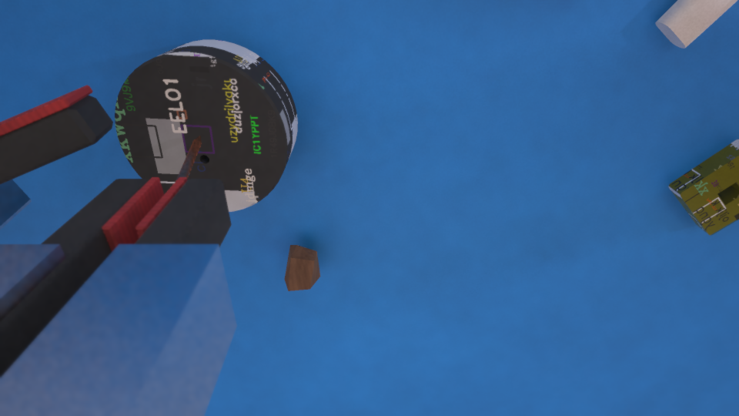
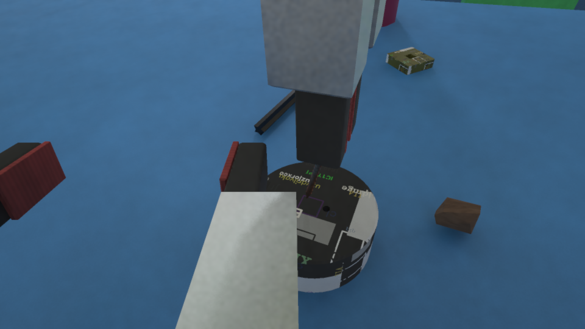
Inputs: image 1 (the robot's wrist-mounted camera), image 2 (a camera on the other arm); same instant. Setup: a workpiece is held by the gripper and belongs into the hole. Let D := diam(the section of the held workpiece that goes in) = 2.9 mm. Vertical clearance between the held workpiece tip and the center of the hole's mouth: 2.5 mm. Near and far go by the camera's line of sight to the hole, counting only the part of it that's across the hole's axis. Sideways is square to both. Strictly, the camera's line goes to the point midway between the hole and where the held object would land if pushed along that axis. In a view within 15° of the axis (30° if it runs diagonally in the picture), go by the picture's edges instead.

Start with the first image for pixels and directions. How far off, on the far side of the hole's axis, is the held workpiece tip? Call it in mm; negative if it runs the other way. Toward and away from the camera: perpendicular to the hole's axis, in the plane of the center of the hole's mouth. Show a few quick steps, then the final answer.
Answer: The first image: tip at [200, 136], hole at [204, 159]
The second image: tip at [306, 198], hole at [326, 208]
Let g be the gap along the axis, d the offset away from the first image's camera, and s the offset to the right in the first image
s ≈ -6.5 mm
In the first image it looks -5.7 mm out along the axis: 0.52 g + 0.85 d + 0.03 s = -5.7
In the second image it looks 4.2 mm out along the axis: 0.63 g - 0.66 d + 0.41 s = 4.2
Solving: g = 2.5 mm, d = -8.0 mm
Answer: -8.0
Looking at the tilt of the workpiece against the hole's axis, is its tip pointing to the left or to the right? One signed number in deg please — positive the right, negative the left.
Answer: -11
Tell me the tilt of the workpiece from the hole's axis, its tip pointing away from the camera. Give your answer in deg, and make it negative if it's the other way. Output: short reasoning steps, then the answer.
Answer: Tip at [200, 136]
20 mm back along its center line: [185, 169]
If it were straight, that would be at [178, 158]
The difference has a component of 5.0 px further from the camera
At about 2.63 px/mm, that's 5.0 / 2.63 = 1.9 mm
Its rear end leans asin(1.9 / 20) = 5° that way, so its tip points nearer to the camera
Answer: -5
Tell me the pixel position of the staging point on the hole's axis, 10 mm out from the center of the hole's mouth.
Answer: [195, 170]
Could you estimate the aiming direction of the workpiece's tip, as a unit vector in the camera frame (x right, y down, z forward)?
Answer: [-0.07, -0.68, 0.73]
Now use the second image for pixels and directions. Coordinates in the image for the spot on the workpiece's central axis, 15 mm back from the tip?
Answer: [314, 176]
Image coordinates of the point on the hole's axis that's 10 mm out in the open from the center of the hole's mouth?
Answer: [327, 194]
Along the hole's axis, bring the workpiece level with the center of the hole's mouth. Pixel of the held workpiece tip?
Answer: [306, 201]
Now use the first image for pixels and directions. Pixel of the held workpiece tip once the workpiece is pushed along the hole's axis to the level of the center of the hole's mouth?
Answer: [202, 133]
